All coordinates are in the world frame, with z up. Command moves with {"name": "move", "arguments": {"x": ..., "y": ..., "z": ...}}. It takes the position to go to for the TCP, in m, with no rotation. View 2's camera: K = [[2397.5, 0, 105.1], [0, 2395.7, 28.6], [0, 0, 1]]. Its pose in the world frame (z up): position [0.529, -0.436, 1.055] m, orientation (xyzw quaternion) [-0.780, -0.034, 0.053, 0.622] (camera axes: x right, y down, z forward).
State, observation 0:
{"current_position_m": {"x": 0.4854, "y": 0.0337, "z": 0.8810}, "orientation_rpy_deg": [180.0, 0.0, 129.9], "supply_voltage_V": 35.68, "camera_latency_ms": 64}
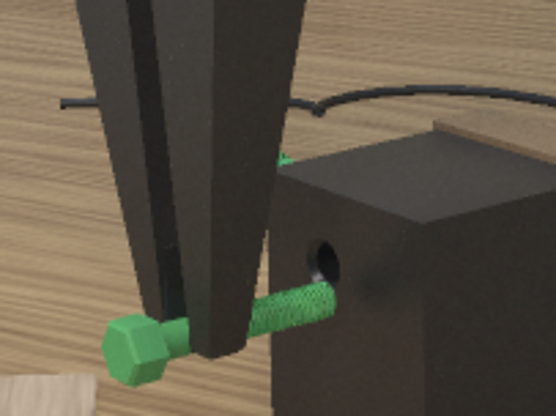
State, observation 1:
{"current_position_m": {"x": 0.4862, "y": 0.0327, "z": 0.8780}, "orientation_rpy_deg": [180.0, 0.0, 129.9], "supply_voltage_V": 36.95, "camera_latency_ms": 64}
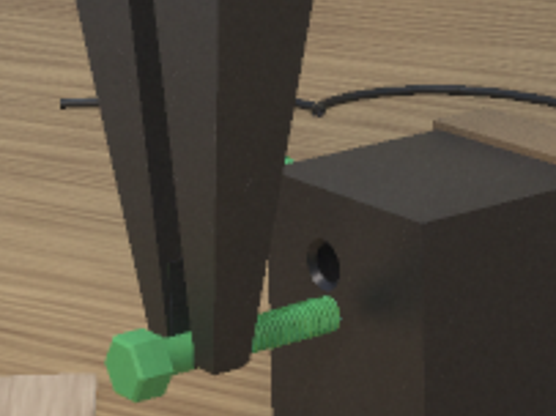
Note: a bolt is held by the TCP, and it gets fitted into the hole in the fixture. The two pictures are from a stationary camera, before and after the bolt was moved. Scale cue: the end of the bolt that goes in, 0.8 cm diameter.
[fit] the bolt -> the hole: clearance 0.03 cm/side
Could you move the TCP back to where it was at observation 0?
{"name": "move", "arguments": {"x": 0.4854, "y": 0.0337, "z": 0.8810}}
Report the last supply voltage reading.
36.95 V
